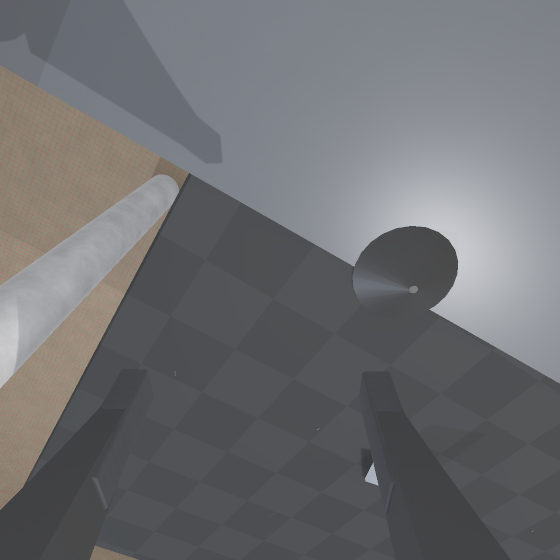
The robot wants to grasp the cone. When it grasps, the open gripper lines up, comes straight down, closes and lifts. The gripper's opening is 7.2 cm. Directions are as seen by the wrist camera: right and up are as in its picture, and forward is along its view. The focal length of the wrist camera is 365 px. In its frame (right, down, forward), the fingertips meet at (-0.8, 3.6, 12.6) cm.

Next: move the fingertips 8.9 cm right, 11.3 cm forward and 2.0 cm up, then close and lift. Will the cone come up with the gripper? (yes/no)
no

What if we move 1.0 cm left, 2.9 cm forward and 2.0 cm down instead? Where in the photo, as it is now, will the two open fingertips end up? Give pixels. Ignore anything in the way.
(151, 411) and (320, 413)

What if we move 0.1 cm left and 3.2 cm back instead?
(105, 418) and (384, 421)

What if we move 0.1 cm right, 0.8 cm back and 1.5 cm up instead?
(145, 344) and (368, 346)

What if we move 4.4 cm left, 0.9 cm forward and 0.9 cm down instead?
(41, 401) and (235, 403)

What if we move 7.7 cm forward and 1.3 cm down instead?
(200, 368) and (329, 369)

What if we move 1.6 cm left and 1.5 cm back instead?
(82, 397) and (318, 399)

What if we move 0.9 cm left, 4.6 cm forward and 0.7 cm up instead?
(167, 341) and (319, 342)

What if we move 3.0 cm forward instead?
(176, 363) and (344, 365)
